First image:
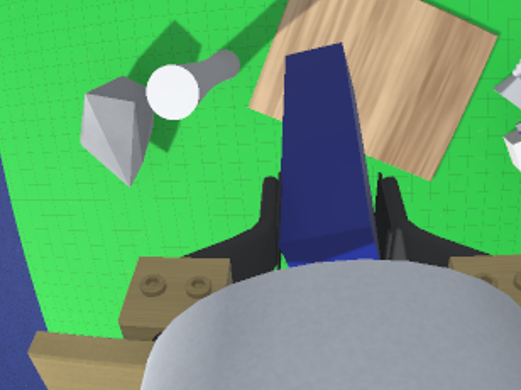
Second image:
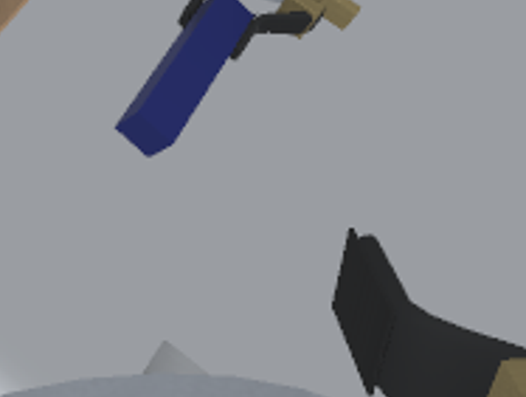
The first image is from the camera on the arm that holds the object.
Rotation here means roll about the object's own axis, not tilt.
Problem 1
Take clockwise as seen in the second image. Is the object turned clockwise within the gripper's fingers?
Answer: Yes

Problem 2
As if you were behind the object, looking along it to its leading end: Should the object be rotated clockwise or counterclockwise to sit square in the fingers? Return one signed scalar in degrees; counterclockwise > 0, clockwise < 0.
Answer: -15
